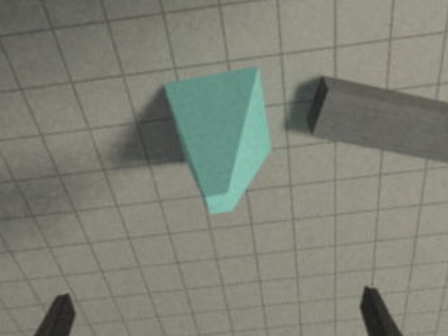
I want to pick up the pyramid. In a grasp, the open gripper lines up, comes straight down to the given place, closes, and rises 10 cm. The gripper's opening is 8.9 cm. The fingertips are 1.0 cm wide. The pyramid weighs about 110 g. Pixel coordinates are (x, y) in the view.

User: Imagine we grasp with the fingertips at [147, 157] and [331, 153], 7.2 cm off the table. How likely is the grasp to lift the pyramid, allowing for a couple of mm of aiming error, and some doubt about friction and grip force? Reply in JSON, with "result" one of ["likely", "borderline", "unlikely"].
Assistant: {"result": "unlikely"}
